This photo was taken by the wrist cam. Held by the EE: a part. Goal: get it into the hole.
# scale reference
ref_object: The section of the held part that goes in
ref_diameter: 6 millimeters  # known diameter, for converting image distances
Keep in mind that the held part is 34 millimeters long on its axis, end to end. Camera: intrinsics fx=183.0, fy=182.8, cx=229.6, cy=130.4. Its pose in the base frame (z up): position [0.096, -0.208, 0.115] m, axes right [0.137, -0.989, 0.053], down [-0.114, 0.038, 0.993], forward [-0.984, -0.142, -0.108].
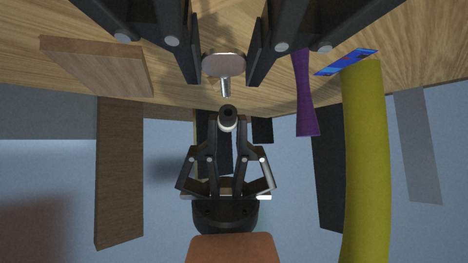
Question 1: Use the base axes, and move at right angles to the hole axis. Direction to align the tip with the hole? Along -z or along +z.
+z
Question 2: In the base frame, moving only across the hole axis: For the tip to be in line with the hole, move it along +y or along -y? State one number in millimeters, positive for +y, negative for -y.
-1.8
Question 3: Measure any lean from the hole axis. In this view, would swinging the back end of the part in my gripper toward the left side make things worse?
Yes
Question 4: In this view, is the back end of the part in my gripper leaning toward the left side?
Yes
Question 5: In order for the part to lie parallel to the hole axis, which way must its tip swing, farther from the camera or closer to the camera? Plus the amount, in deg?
6° farther
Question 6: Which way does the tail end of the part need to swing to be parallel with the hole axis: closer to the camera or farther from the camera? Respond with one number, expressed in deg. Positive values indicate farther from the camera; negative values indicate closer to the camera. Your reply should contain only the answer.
-6
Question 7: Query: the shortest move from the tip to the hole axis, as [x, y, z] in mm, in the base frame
[0.6, -1.8, 2.3]
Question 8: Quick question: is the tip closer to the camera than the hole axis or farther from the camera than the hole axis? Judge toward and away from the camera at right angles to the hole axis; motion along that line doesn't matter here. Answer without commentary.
Farther
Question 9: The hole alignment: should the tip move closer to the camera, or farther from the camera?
Closer
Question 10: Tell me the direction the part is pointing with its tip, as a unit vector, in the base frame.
[-0.94, -0.14, 0.30]
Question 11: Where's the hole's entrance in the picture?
[228, 112]
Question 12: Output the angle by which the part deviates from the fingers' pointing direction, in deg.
11
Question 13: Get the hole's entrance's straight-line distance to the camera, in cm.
13.9 cm
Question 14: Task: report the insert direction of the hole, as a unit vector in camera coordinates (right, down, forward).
[-0.04, 0.30, 0.95]
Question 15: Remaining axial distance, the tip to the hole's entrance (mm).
24.0 mm
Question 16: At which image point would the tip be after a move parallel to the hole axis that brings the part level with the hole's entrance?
[225, 109]
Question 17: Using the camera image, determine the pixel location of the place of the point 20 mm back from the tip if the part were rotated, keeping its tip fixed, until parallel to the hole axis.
[227, 75]
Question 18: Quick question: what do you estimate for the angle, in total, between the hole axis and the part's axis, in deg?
7
